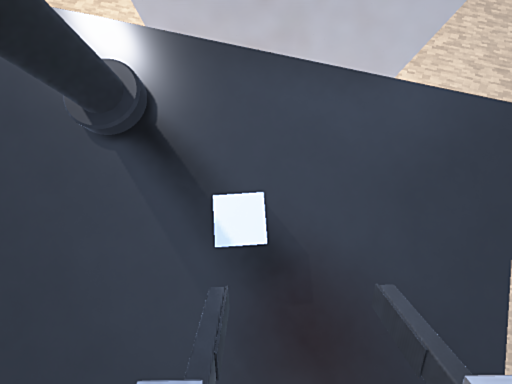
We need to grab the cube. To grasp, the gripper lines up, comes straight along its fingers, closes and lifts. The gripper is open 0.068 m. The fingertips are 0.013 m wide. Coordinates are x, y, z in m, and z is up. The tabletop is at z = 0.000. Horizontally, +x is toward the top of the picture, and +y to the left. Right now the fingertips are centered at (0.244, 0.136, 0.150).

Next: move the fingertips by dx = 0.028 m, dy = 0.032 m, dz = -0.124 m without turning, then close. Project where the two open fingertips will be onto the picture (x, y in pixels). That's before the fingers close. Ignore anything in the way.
(212, 230) and (277, 229)

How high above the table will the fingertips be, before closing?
0.026 m

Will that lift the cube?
Yes.

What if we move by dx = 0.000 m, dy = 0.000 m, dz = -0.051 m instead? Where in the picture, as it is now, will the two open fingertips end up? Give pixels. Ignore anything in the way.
(237, 274) and (335, 272)

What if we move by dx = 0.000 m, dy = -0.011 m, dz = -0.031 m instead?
(252, 282) and (365, 280)
